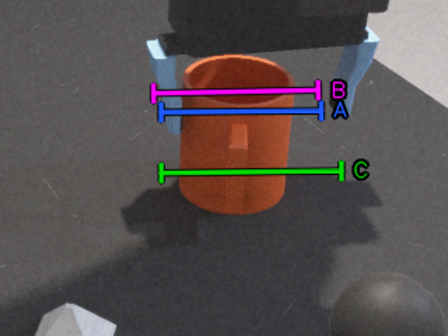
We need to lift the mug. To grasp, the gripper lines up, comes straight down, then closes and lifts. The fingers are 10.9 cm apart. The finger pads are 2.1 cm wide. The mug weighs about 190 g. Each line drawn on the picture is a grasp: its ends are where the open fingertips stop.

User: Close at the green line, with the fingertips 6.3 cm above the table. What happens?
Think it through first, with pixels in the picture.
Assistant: Open fingertips: (161, 173) and (341, 170)
Way in: clear.
Between the pads: nothing. They close 0.8 cm to the side of it.
Answer: The fingers miss it, and close on air.
